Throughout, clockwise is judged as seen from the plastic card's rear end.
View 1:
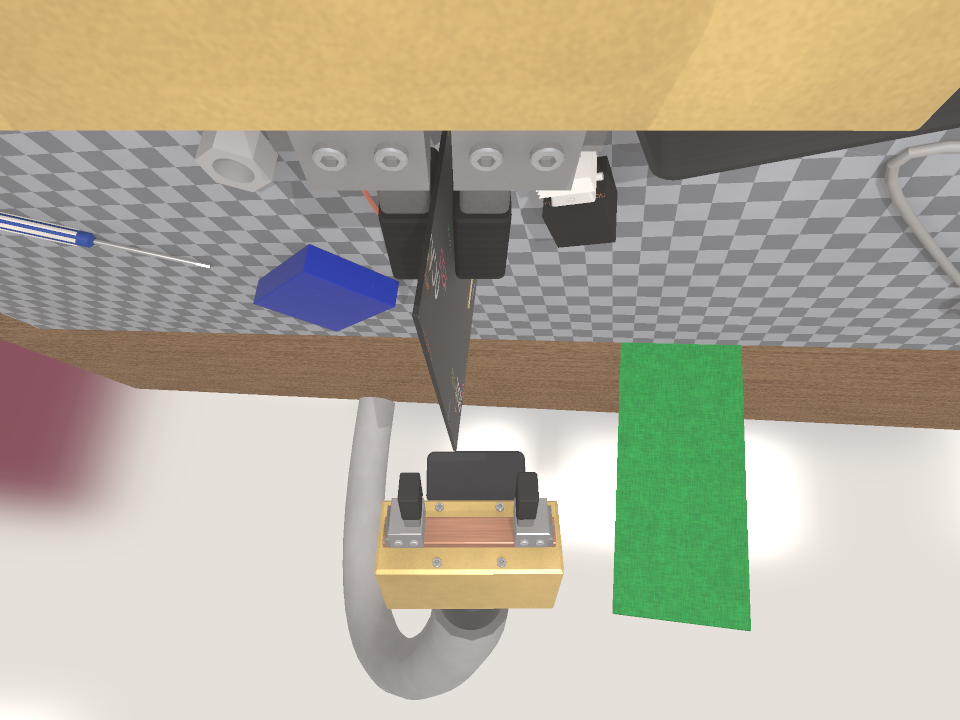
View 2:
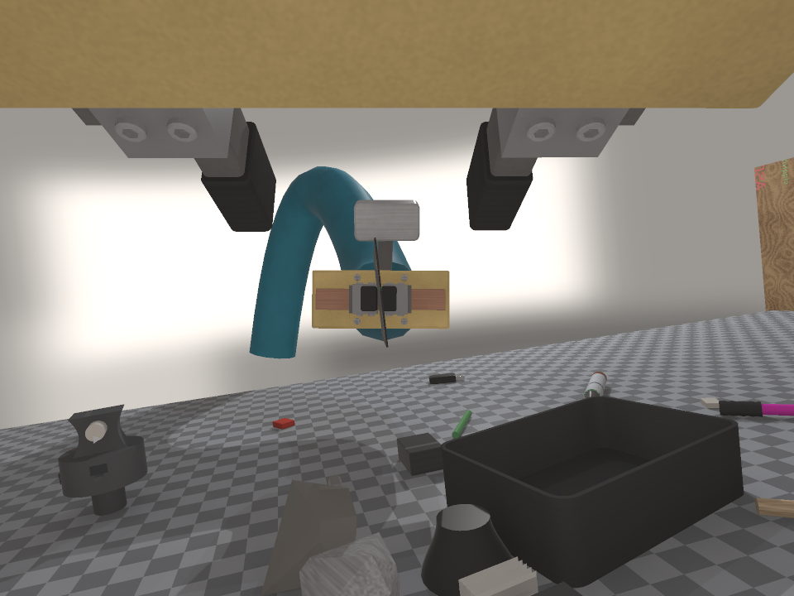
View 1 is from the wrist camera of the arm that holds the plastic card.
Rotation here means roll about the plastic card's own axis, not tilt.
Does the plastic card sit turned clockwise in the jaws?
Yes
